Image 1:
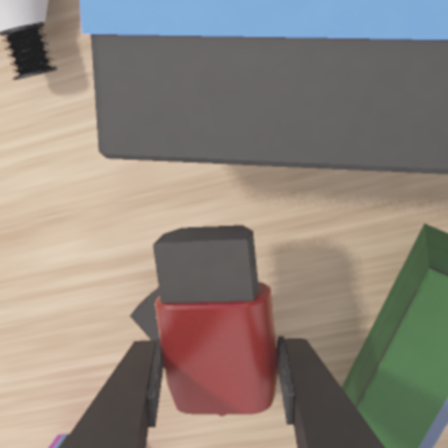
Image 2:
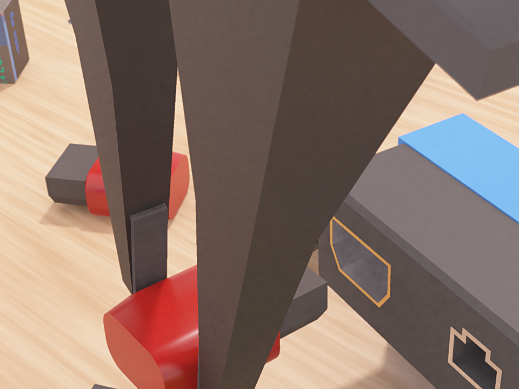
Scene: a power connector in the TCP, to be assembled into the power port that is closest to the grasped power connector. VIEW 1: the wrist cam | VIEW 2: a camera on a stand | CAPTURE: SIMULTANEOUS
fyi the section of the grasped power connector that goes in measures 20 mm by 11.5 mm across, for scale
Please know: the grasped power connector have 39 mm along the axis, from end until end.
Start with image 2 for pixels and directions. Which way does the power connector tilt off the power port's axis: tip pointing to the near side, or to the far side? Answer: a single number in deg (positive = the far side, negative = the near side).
5
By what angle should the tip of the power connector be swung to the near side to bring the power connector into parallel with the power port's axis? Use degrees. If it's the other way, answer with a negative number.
5
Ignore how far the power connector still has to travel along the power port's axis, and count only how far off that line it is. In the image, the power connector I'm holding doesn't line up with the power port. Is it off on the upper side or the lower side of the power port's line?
upper
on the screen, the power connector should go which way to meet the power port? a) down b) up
a
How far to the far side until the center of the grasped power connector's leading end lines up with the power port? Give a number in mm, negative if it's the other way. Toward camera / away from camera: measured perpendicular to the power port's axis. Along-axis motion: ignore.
4.5
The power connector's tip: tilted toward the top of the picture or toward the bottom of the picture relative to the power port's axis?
up
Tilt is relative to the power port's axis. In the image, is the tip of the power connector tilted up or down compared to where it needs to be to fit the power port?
up
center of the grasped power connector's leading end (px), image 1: [205, 233]
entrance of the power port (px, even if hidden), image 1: [200, 148]
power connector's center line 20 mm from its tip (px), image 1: [216, 320]
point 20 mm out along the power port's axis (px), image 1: [202, 239]
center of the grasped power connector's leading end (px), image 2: [297, 280]
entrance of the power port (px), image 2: [359, 263]
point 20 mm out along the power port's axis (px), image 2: [280, 297]
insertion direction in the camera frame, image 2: [0.86, -0.32, 0.40]
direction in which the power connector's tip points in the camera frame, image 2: [0.80, -0.35, 0.49]
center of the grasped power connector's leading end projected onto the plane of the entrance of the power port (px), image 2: [364, 252]
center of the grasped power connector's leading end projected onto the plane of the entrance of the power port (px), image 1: [204, 153]
